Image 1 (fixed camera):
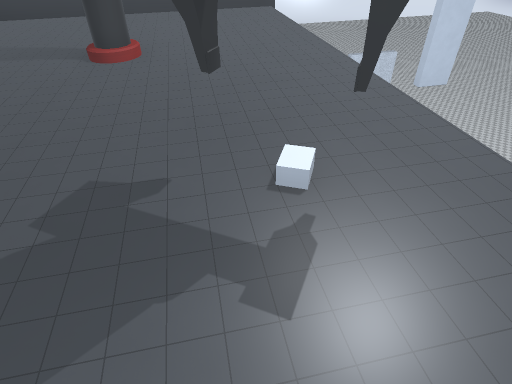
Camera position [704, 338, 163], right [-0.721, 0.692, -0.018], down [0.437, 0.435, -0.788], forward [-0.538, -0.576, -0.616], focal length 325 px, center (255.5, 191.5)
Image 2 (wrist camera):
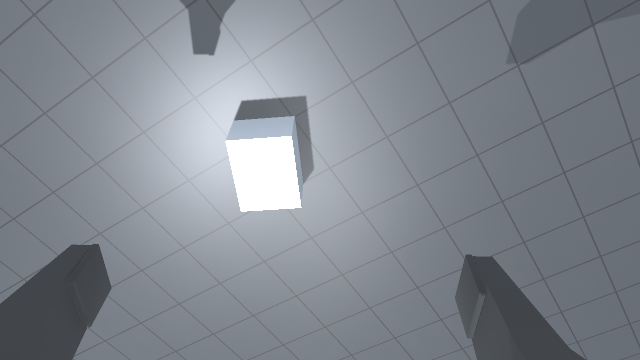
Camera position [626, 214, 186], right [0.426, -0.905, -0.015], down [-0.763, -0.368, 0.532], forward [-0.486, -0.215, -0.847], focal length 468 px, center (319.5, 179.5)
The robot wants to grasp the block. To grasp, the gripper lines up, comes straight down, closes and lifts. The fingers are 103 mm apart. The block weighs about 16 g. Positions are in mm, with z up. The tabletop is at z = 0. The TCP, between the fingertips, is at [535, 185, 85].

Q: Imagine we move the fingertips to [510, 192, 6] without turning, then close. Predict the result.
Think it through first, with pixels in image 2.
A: Open fingertips: [148, 178] and [373, 184]
Their height above the table: 6 mm
Way in: clear.
The fingers overlap it by 13 mm from their tips.
Width at the pads: 26 mm
Once gripped, the pads press on it head-on.
Weight: about 16 g
Center of mass: [267, 164], 12 mm horizontally from the middle of where it's gripped
The pads can hold that.
Answer: It's held firmly, and lifts cleanly.

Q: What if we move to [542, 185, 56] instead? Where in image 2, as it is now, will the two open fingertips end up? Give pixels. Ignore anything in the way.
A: [145, 190] and [452, 199]

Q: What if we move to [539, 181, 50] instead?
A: [160, 193] and [452, 201]
